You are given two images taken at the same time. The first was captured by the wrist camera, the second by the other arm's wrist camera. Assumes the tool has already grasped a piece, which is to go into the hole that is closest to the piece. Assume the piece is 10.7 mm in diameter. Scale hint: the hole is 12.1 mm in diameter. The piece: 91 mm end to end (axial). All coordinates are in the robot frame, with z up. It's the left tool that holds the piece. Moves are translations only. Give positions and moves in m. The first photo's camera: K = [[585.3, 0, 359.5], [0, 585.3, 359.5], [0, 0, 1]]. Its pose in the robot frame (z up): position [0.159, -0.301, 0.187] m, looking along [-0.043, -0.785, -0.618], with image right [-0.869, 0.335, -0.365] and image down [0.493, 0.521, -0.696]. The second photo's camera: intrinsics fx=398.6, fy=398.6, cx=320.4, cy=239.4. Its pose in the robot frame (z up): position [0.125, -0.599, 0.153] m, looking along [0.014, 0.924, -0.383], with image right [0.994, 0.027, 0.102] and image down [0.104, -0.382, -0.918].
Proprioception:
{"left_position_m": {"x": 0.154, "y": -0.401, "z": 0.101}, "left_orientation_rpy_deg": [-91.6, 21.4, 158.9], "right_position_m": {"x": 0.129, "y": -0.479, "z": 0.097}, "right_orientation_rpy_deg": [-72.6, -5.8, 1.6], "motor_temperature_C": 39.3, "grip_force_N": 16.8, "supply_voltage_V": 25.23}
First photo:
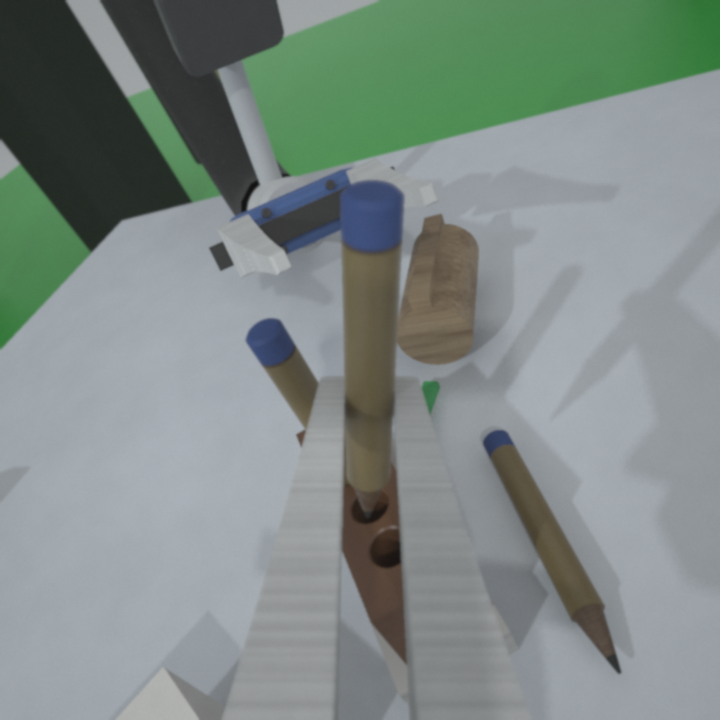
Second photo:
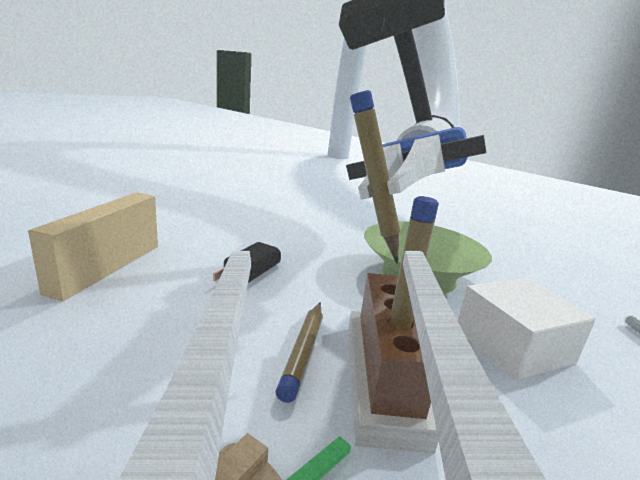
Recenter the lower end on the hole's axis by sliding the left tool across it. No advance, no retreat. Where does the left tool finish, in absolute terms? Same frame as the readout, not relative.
{"x": 0.154, "y": -0.401, "z": 0.101}

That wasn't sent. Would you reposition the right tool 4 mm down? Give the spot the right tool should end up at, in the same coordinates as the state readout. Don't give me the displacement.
{"x": 0.129, "y": -0.479, "z": 0.093}
